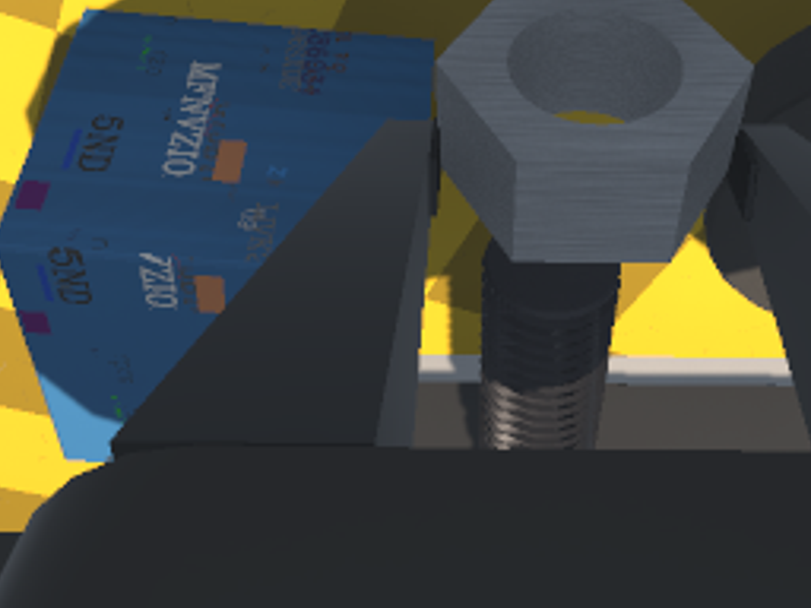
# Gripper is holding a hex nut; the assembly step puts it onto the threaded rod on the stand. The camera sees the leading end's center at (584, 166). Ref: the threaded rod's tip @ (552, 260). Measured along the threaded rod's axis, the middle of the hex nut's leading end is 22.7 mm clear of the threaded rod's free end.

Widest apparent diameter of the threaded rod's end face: 130 px
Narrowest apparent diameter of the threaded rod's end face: 100 px

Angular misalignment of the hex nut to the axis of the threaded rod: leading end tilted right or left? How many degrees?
0.0 deg
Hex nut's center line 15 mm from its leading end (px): (592, 92)
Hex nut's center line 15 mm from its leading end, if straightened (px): (592, 92)
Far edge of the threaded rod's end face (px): (557, 212)
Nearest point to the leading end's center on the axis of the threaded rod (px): (560, 165)
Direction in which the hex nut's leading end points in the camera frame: [-0.02, 0.67, 0.74]
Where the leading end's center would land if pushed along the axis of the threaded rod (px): (574, 260)
